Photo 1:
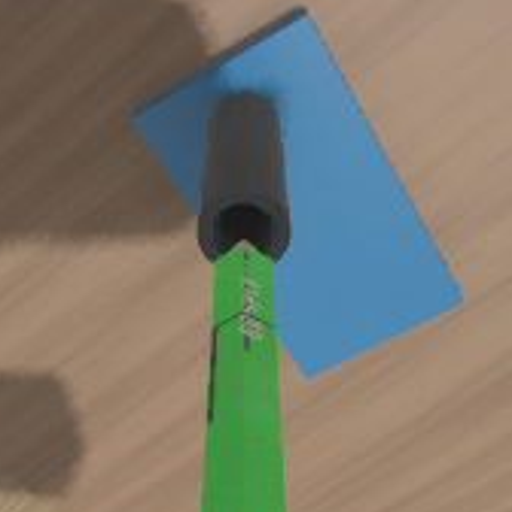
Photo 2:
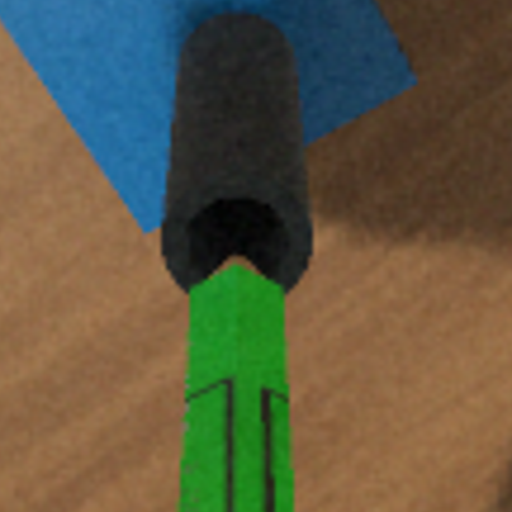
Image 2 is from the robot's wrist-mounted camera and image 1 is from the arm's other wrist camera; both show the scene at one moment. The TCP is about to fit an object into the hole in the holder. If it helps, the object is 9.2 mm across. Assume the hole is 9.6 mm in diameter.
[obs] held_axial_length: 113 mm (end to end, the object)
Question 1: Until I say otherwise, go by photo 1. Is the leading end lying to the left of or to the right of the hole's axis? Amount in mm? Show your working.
Leading end at (243, 241), hole at (243, 233)
Gap along the axis ≈ 2.9 mm
Pushed straight in, it lands at (243, 233)
Its miss has a component of 0.0 px right
Scale that way ≈ 6.53 px/mm
Offset = 0.0 / 6.53 = 0.0 mm
Final answer: 0.0 mm

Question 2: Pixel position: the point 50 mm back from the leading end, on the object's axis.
(243, 435)

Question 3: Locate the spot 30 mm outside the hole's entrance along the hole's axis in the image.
(243, 330)

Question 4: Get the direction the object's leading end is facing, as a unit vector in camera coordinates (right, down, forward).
[0.00, -0.51, 0.86]

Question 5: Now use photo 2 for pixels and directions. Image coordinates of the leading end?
(237, 257)

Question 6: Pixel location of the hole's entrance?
(237, 244)

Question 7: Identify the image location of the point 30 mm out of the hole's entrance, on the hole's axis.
(237, 403)

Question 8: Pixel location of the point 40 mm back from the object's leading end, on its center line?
(237, 493)

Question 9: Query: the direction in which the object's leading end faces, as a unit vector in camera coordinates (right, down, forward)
[0.00, -0.51, 0.86]

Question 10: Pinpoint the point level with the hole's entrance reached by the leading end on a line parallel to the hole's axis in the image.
(237, 244)
